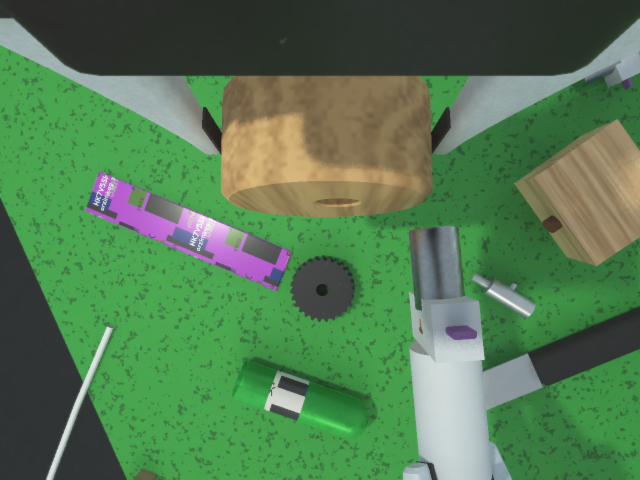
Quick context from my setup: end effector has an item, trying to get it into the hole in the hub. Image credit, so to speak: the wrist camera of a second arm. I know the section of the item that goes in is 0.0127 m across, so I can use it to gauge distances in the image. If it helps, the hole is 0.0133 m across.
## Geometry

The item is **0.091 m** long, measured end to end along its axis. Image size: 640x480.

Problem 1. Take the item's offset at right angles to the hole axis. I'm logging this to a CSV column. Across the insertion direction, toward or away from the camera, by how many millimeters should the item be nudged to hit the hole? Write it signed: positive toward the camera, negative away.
-10.1
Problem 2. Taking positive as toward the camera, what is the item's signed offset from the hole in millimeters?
+10.1 mm
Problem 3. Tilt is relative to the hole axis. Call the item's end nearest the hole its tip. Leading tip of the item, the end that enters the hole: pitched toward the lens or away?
Toward the lens
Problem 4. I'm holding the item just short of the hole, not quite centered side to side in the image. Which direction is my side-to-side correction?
Leftward.
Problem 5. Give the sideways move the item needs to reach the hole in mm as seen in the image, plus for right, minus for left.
-26.5 mm
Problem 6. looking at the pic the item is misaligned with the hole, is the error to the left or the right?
to the right
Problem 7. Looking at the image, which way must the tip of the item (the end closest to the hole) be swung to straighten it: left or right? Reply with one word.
right
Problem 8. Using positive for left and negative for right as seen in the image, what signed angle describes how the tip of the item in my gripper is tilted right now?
4°
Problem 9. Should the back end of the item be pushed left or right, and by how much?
Left, 4°
